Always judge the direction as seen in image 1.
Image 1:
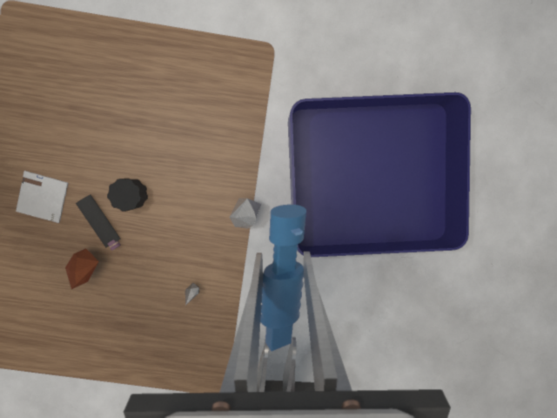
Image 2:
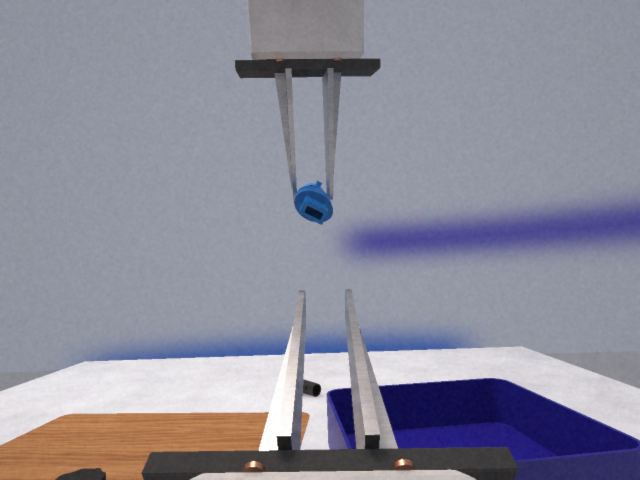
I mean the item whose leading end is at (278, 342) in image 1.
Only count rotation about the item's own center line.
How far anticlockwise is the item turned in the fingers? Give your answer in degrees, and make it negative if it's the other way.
29
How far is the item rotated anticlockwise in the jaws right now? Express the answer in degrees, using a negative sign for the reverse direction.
29
